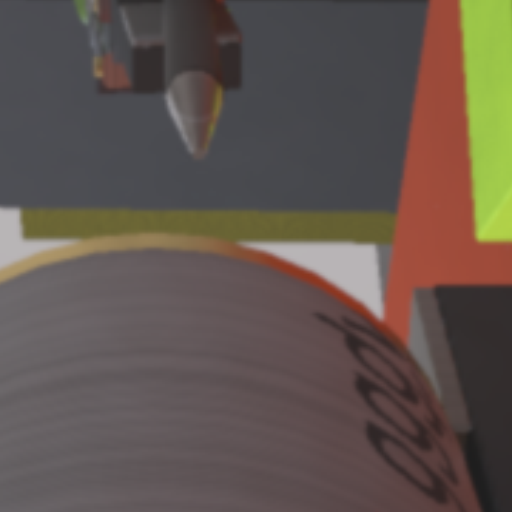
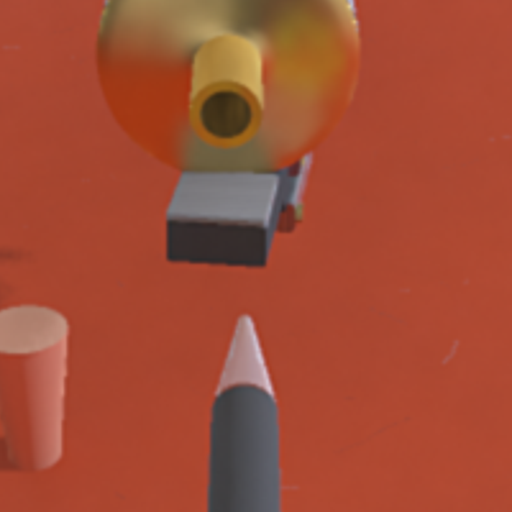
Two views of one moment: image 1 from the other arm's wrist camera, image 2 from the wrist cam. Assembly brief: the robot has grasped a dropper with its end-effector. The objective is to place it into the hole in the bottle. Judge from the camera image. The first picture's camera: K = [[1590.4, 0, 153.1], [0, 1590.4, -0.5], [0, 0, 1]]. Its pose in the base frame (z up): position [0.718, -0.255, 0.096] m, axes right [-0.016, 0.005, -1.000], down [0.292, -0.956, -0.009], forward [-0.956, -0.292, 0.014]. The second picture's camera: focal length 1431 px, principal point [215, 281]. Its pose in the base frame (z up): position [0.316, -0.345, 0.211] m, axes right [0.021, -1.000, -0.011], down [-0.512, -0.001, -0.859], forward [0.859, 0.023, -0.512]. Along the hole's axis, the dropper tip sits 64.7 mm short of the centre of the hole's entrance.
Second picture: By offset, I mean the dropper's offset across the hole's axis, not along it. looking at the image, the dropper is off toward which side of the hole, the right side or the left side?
the right side
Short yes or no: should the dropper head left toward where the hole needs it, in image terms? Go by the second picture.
Yes
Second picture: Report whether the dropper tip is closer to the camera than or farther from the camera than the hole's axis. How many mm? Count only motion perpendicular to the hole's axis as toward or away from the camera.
7 mm farther
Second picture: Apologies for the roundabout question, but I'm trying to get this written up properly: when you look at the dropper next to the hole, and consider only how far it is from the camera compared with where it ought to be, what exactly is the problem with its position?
It's too far from the camera
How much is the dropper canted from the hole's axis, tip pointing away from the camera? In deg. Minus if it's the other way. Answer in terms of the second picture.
0
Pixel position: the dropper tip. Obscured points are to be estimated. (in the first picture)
[198, 154]
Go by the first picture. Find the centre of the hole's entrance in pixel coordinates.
[153, 354]
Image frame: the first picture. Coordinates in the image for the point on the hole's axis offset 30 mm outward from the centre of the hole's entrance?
[153, 232]
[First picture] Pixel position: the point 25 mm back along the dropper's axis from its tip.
[194, 94]
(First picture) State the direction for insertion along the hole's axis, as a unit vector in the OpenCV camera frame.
[0.00, 0.29, -0.96]
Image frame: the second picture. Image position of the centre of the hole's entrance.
[225, 114]
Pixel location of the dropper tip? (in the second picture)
[244, 320]
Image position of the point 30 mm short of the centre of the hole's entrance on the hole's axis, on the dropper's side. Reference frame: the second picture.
[223, 183]
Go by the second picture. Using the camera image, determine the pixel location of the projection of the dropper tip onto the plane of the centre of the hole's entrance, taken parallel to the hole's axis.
[245, 146]
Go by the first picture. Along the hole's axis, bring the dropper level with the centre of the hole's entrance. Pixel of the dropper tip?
[215, 386]
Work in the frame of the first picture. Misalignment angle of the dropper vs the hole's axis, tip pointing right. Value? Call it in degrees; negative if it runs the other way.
0
